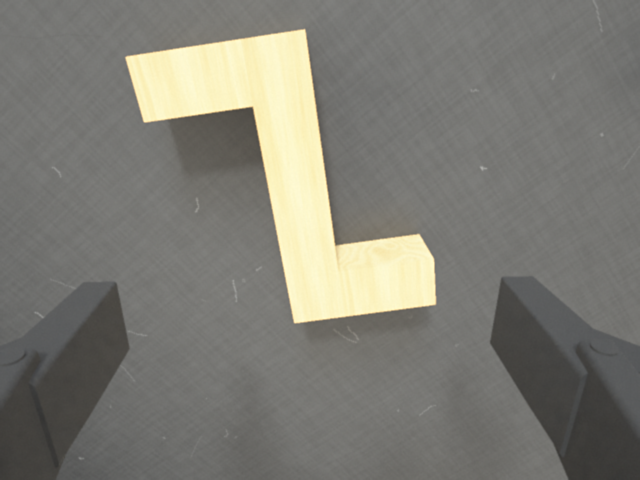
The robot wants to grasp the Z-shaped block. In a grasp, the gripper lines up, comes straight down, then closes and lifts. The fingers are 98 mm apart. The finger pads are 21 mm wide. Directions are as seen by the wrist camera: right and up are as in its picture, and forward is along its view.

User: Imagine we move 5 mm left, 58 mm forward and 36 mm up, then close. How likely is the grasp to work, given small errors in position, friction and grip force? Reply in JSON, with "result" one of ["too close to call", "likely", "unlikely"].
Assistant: {"result": "too close to call"}

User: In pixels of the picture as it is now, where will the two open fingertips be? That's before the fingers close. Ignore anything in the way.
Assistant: (175, 198) and (425, 195)

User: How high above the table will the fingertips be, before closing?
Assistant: 25 mm

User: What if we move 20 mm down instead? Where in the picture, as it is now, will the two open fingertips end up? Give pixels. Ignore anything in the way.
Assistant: (123, 395) and (495, 388)

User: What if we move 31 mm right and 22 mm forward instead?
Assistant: (255, 304) and (567, 299)

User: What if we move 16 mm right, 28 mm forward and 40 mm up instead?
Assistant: (210, 178) and (510, 175)

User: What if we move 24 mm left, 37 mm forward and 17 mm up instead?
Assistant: (99, 247) and (384, 244)
